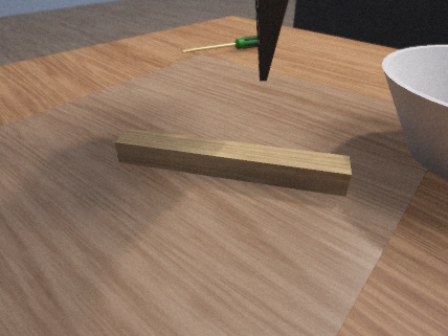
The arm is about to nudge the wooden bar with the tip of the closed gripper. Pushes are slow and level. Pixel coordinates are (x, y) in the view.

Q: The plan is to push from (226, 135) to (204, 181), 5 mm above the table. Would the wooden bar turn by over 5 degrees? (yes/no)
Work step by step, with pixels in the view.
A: In the view, it goes mostly down.
The center of mass is at (227, 159).
The push's line passes left of the center of mass.
Pushing down, left of the center of mass, turns it counterclockwise.
Answer: yes
